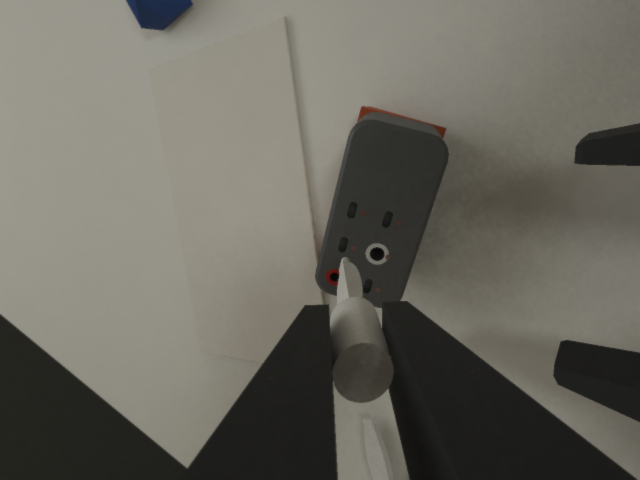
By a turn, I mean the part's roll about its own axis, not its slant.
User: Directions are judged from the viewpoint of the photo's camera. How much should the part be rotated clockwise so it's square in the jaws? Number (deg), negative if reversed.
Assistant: -15
